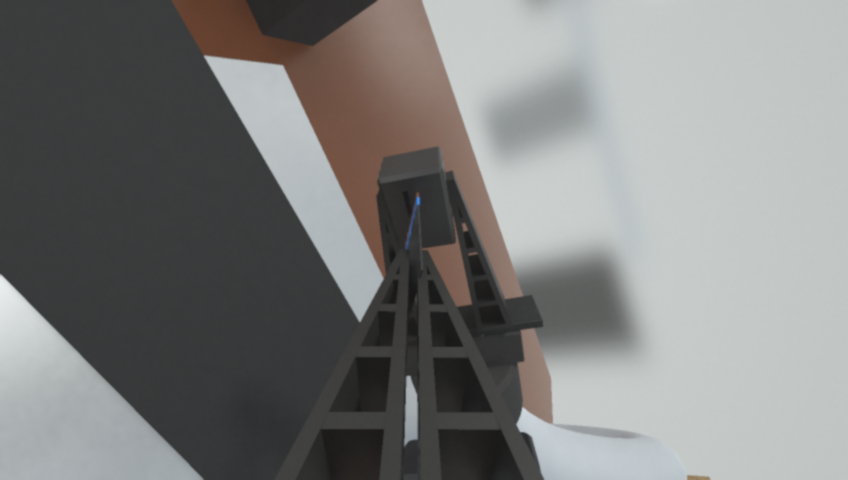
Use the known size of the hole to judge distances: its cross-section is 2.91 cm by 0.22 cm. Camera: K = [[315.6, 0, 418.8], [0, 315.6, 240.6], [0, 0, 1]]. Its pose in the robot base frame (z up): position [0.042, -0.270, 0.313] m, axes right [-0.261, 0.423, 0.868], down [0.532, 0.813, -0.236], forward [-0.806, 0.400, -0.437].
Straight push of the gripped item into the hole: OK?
Not yet. Tilt the gripped item's tail end 3° left, pivoting on its tip. Twist it 24° counterclockwise, as seen from its tail end. Then slide it straight in.
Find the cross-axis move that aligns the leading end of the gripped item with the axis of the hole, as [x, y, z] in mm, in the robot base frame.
[-0.1, 0.4, -0.1]
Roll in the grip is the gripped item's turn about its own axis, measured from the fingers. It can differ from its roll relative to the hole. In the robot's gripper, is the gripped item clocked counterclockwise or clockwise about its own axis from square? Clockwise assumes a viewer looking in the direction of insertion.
Clockwise
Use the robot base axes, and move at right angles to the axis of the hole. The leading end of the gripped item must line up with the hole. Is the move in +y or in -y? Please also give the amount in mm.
+y, 0.4 mm
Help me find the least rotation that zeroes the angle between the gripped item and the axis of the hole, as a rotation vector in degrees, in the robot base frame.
[0, 3, -1]
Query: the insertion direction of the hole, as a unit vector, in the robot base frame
[-0.96, -0.19, -0.18]
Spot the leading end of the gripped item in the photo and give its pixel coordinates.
x=411, y=218
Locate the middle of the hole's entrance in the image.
x=412, y=218
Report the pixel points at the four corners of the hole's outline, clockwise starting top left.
x=402, y=192, x=407, y=191, x=420, y=242, x=416, y=242
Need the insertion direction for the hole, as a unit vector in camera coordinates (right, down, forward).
[0.01, -0.62, 0.78]
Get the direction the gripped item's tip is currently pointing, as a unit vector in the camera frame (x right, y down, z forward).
[-0.03, -0.61, 0.79]
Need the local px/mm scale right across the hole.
2.1
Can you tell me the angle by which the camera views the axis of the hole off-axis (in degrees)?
35°
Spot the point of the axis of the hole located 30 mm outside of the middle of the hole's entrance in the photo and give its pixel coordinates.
x=409, y=261
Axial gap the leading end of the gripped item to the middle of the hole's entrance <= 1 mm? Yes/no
Yes
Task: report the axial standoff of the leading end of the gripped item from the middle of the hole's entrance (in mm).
0.5 mm
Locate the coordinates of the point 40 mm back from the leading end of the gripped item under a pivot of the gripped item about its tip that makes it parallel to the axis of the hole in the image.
x=408, y=280
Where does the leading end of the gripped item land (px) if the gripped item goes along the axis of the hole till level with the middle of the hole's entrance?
x=411, y=218
